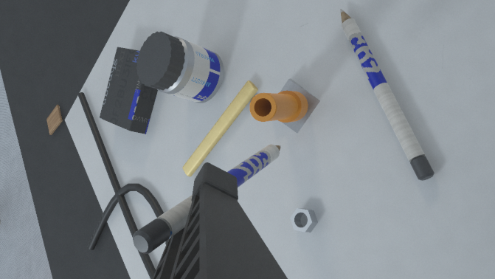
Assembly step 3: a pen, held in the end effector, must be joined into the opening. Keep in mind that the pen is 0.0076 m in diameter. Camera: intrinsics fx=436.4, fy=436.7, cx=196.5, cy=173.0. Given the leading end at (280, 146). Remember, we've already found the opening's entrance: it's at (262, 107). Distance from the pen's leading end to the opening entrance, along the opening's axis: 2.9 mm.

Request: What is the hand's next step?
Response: Swing the pen's rear end 9° up in the image and 7° closer to the camera, pivoting on its leading end. Shift the pen 20.2 mm up in the image and 7.2 mm farther from the camera. Then guide it straight in.
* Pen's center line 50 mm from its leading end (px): (233, 179)
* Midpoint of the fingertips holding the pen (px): (202, 200)
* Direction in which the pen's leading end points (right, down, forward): [0.53, -0.31, 0.79]
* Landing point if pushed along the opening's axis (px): (282, 145)
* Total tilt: 12°
